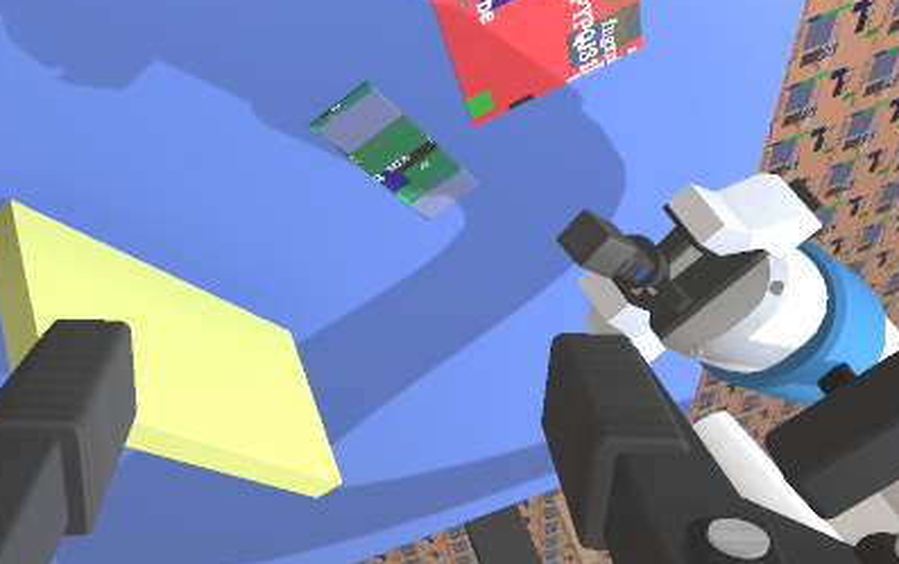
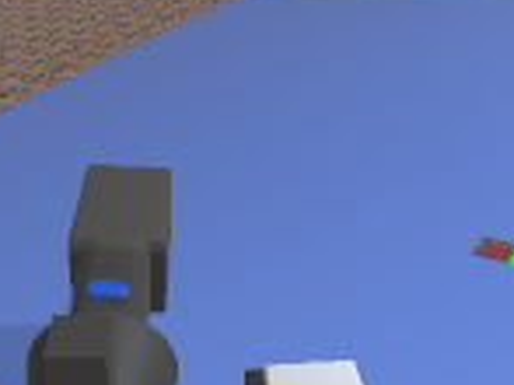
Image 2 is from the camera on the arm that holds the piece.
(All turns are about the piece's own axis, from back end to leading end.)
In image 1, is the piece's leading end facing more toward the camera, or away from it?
Toward
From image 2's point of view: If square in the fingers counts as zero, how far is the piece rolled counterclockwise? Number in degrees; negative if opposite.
-5.1
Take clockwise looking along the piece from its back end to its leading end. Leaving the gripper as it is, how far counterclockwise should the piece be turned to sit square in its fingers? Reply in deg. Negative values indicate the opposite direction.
+5.1
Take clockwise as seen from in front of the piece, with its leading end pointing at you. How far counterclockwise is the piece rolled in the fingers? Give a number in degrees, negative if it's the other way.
+5.1
